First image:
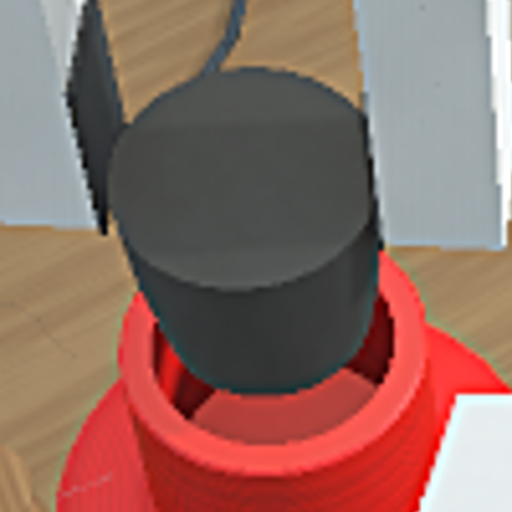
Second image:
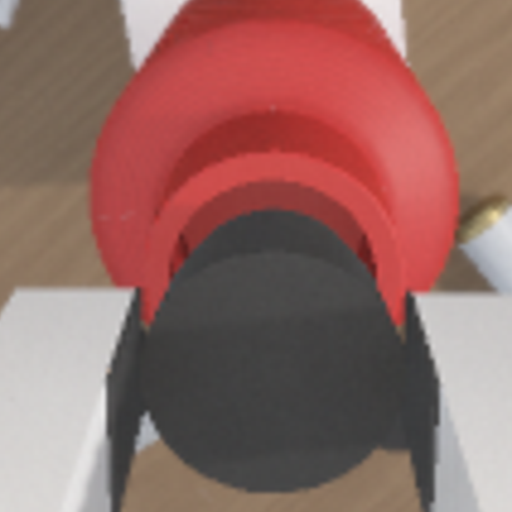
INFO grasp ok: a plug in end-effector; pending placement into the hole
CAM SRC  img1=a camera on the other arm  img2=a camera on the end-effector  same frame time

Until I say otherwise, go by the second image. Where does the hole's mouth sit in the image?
[272, 279]

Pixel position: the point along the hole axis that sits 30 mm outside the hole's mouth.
[271, 385]

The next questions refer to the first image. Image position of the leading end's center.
[269, 310]

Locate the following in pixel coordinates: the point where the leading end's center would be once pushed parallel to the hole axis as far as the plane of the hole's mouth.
[274, 340]

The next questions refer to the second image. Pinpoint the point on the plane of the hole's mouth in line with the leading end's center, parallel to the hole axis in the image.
[273, 278]

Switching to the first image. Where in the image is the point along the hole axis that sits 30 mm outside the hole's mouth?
[241, 166]

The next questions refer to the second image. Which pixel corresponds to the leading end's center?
[273, 294]

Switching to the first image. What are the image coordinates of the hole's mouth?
[273, 341]
